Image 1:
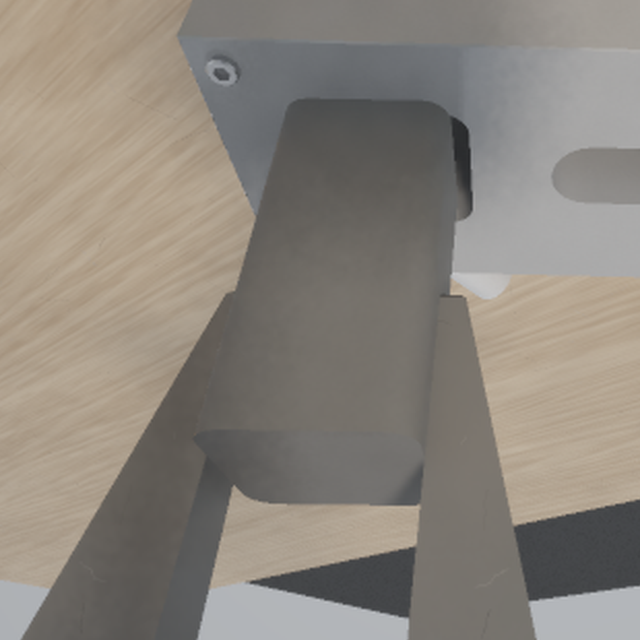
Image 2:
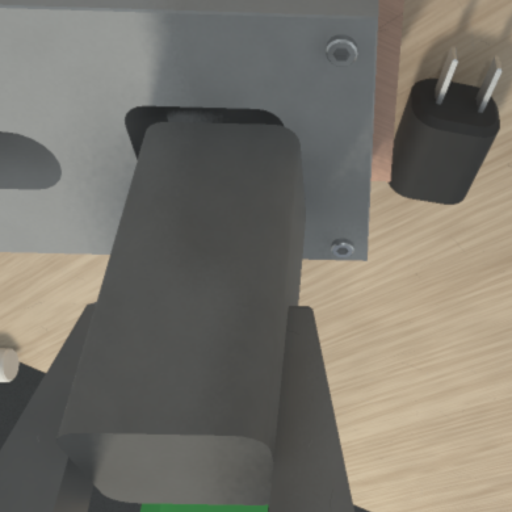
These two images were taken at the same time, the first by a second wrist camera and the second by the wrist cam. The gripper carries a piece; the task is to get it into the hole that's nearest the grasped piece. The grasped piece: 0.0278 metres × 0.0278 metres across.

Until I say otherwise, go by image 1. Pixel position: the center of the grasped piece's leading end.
[377, 160]
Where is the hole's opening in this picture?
[394, 171]
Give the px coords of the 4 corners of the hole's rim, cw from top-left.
[300, 110], [468, 115], [473, 222], [332, 219]
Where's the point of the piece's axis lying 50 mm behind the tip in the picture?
[334, 416]
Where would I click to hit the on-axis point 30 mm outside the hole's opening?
[374, 308]
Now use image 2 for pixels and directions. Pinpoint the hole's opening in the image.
[214, 167]
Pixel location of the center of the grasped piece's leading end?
[230, 180]
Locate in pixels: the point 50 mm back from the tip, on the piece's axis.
[188, 421]
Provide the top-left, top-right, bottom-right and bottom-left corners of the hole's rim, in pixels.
[117, 104], [283, 109], [293, 218], [156, 215]
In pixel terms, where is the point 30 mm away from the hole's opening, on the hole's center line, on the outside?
[188, 298]
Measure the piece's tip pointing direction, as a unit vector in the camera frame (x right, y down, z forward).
[0.01, -0.83, 0.56]
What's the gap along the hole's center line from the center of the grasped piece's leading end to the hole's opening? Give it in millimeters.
0.2 mm
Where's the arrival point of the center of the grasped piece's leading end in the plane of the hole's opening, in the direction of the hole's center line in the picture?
[230, 179]
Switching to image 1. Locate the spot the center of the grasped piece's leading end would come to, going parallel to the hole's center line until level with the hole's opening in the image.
[377, 159]
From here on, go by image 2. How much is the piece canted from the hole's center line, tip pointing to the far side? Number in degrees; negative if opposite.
0.0
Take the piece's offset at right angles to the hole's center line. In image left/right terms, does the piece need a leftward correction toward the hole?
Yes
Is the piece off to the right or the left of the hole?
It's off to the right.
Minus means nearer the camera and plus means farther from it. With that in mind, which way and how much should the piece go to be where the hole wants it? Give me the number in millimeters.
-2.2 mm
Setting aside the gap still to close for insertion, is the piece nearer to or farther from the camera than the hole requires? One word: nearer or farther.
farther
